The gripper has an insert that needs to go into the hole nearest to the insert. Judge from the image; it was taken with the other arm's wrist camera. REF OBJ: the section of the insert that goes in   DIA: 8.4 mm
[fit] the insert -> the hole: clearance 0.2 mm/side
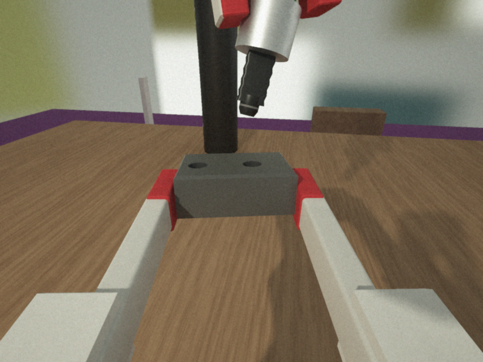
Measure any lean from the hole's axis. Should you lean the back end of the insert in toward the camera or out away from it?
toward

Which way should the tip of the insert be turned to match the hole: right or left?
Right

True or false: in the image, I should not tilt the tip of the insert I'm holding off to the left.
True

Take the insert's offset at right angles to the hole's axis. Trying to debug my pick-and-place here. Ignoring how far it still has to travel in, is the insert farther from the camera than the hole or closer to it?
Closer

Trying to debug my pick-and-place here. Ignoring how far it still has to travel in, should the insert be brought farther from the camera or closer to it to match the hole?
Farther

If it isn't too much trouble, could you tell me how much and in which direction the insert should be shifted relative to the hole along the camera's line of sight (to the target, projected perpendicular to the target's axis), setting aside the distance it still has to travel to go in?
8.0 mm away from the camera

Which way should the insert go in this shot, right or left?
It should go right.

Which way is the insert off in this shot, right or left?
It's off to the left.
